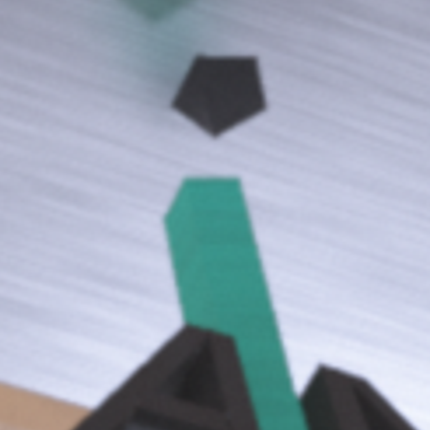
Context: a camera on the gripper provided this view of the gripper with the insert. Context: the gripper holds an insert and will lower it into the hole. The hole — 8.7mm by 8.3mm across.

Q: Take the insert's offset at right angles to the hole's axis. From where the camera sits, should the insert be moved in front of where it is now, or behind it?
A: in front
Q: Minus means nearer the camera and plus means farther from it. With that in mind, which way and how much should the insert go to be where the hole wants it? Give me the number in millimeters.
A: -4.4 mm
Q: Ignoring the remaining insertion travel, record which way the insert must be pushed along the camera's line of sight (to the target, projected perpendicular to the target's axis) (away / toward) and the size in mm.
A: Toward, 4.4 mm
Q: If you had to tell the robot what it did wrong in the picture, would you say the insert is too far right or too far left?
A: I'd say it's too far left.
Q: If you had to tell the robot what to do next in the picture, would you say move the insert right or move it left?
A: I'd say move it right.
